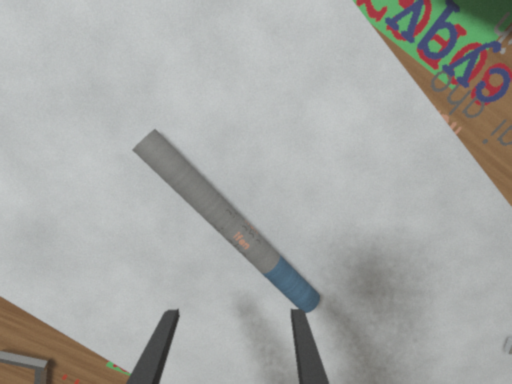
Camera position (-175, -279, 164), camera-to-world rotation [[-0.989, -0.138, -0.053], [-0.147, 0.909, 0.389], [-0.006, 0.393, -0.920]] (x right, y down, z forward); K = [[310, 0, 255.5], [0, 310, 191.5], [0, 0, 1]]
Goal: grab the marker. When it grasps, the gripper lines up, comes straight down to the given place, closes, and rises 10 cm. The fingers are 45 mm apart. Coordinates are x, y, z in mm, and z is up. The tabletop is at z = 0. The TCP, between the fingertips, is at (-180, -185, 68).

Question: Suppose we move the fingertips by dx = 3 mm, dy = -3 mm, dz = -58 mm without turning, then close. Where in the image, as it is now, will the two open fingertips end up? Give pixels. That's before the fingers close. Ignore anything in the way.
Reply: (198, 231) and (276, 231)

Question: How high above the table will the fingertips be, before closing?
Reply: 9 mm

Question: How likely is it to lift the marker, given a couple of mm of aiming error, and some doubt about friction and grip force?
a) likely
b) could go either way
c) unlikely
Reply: b
